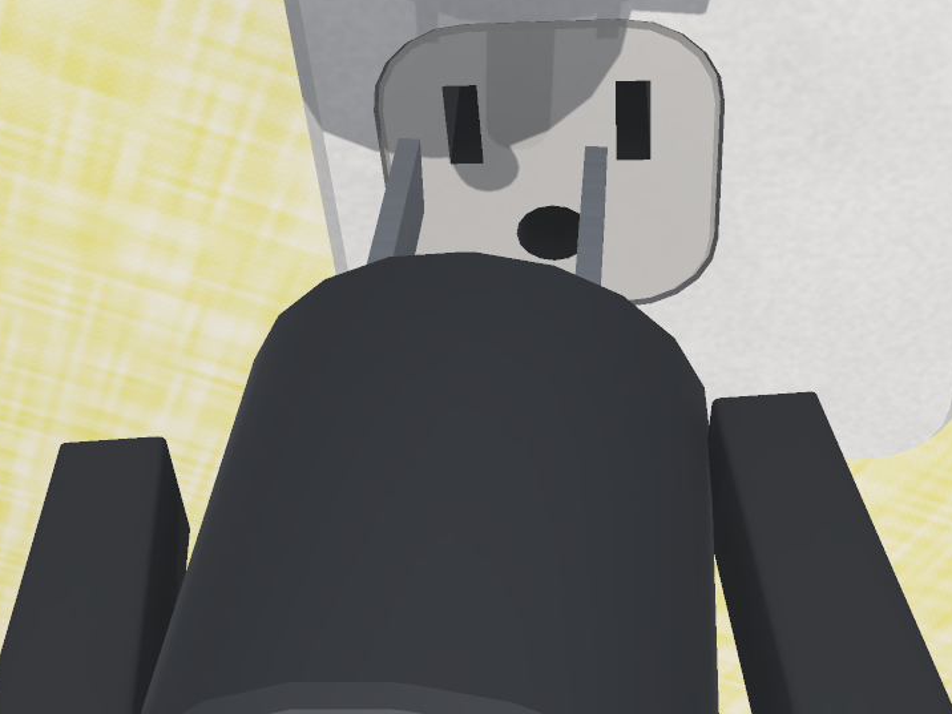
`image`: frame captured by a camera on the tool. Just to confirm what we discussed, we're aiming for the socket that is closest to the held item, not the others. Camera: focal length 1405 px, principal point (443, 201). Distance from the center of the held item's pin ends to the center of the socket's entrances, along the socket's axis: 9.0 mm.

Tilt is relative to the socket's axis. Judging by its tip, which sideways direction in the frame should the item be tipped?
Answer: Left
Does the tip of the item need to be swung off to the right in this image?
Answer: No.
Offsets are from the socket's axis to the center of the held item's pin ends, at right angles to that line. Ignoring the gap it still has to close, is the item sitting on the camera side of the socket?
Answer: Yes
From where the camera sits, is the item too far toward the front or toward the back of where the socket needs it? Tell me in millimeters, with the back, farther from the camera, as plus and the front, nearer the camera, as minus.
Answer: -2.0 mm
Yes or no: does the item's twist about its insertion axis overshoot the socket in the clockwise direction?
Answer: Yes
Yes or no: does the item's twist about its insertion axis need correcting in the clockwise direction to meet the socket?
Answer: No
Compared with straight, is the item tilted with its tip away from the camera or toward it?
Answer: It's tilted with its tip away from the camera.
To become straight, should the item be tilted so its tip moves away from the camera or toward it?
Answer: It should be tilted so its tip moves toward the camera.
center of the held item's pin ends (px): (504, 232)
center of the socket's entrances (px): (550, 176)
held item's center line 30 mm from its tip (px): (454, 582)
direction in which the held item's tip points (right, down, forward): [0.12, -0.62, 0.77]
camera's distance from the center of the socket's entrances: 10.9 cm
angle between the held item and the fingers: 11°
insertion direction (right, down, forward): [0.08, -0.65, 0.76]
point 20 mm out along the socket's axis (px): (544, 367)
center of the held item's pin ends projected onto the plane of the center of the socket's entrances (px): (509, 154)
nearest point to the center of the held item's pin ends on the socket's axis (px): (547, 255)
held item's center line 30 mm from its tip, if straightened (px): (479, 593)
